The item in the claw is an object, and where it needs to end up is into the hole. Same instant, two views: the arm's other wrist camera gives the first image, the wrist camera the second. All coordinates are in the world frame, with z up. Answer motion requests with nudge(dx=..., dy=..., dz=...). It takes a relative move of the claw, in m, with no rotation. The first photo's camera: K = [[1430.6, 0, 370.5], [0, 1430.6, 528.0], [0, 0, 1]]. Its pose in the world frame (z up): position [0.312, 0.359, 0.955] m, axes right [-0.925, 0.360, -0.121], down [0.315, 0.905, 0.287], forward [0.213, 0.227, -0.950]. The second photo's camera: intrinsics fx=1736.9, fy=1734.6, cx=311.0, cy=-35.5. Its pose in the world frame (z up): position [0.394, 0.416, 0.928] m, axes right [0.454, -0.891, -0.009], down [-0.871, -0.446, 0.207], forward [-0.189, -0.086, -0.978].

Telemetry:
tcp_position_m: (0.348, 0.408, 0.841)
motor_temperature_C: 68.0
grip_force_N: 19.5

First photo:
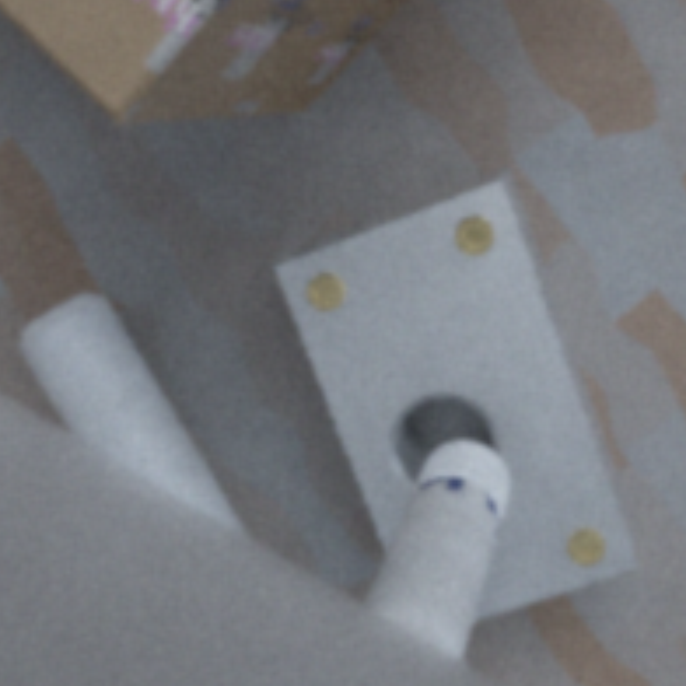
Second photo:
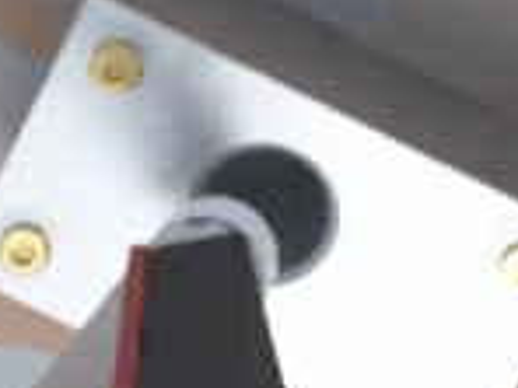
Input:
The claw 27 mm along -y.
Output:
nudge(dx=0.000, dy=-0.027, dz=0.000)

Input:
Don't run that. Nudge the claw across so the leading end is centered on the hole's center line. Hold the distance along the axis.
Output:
nudge(dx=0.003, dy=-0.003, dz=0.000)
